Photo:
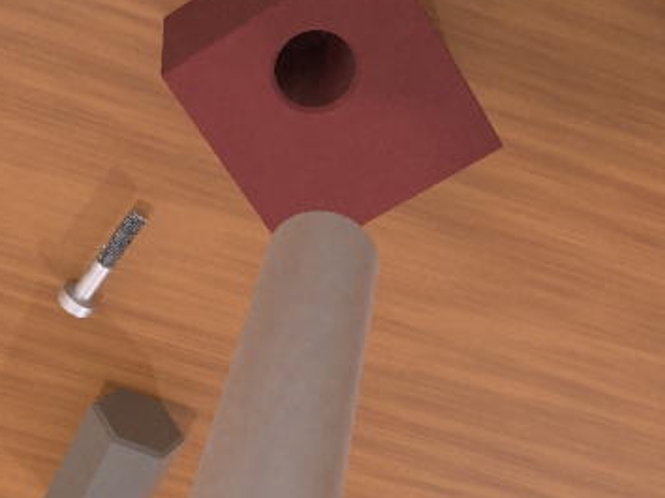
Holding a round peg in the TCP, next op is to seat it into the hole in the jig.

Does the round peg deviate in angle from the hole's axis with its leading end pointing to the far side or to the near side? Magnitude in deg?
Near side, 1°
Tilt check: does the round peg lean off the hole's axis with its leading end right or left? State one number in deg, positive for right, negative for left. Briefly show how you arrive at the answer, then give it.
Leading end at [324, 250]
30 mm back along its center line: [291, 391]
If it were straight, that would be at [354, 375]
The difference has a component of 65.4 px left
At about 8.74 px/mm, that's 65.4 / 8.74 = 7.5 mm
Its back end leans asin(7.5 / 30) = 14° that way, so its leading end points right
Final answer: 14
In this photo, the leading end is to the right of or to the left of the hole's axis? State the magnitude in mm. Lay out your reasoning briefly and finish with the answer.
Leading end at [324, 250], hole at [315, 70]
Gap along the axis ≈ 67.8 mm
Pushed straight in, it lands at [284, 83]
Its miss has a component of 33.2 px left
Scale that way ≈ 5.27 px/mm
Offset = 33.2 / 5.27 = 6.3 mm
Final answer: Left, 6.3 mm
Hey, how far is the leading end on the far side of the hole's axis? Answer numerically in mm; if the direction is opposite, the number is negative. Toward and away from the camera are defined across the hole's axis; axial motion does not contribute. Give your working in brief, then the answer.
Leading end at [324, 250], hole at [315, 70]
Gap along the axis ≈ 67.8 mm
Pushed straight in, it lands at [284, 83]
Its miss has a component of 3.6 px to the far side
Scale that way ≈ 4.91 px/mm
Offset = 3.6 / 4.91 = 0.7 mm
Final answer: 0.7
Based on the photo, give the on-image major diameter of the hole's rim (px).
83 px
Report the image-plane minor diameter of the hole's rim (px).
76 px
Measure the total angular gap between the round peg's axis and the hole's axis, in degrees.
14°
